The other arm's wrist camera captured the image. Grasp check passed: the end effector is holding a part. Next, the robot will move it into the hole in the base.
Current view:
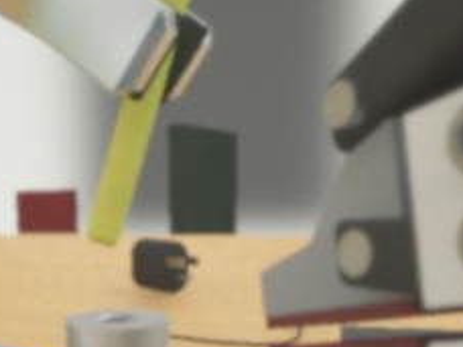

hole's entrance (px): (117, 318)
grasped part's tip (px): (100, 244)
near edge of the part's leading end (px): (100, 244)
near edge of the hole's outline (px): (117, 322)
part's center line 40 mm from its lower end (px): (166, 13)
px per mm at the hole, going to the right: 5.7
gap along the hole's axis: 12.9 mm
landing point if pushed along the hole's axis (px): (102, 317)
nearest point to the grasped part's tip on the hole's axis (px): (115, 244)
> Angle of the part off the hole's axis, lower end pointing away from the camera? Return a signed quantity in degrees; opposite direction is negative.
-5
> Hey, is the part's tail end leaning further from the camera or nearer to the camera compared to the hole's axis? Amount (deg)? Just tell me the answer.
further, 5 degrees
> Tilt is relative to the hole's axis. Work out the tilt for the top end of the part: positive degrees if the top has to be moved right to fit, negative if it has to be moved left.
-18°
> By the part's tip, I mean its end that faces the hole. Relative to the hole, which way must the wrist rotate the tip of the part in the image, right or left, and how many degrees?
Right, 18 degrees
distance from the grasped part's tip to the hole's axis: 2.8 mm
